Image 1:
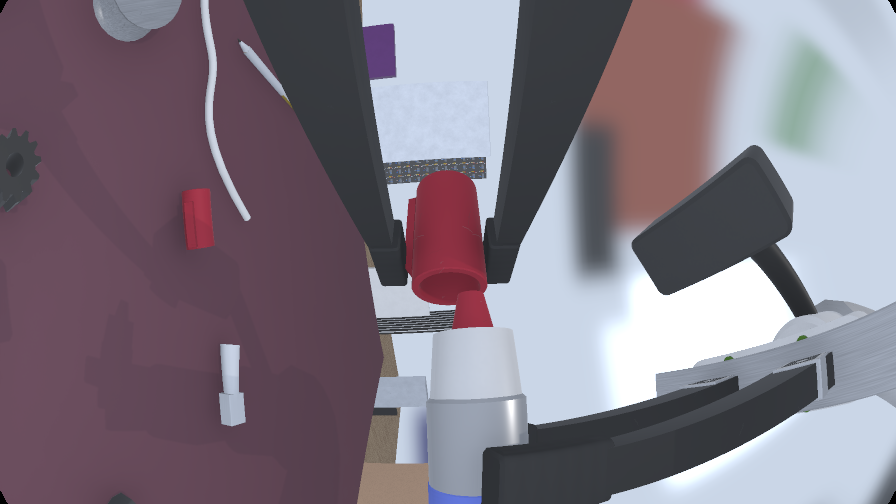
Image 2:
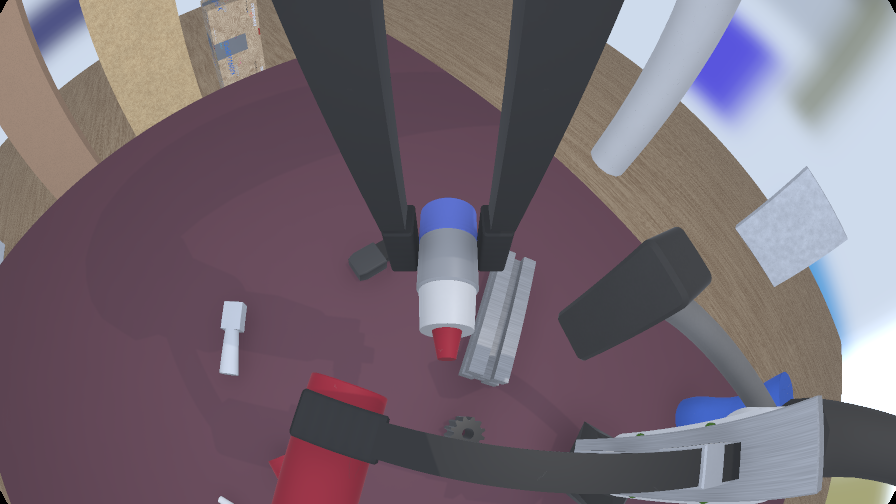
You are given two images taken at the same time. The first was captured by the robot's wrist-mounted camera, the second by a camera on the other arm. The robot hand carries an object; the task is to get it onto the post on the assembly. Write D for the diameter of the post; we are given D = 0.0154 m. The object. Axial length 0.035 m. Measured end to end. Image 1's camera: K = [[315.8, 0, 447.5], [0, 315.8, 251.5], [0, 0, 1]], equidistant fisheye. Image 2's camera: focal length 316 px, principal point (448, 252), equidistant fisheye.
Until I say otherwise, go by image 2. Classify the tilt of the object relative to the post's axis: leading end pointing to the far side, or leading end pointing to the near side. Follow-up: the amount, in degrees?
Far side, 1°
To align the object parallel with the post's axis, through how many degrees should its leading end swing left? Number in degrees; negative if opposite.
+12
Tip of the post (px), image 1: (470, 294)
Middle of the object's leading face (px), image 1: (449, 288)
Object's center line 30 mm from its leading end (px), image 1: (446, 205)
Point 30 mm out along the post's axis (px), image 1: (461, 162)
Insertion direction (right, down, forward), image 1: [0.03, 0.91, -0.40]
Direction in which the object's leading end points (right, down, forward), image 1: [0.02, 0.81, -0.59]
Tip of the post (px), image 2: (446, 359)
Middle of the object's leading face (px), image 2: (349, 386)
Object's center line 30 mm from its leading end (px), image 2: (316, 497)
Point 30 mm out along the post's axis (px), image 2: (445, 480)
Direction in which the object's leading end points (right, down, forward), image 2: [0.22, -0.81, 0.54]
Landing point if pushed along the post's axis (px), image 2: (352, 354)
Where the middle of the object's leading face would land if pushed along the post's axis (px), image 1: (450, 320)
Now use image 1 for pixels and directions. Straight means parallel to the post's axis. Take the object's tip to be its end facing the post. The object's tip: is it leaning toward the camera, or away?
toward
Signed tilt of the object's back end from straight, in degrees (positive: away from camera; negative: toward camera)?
+12°
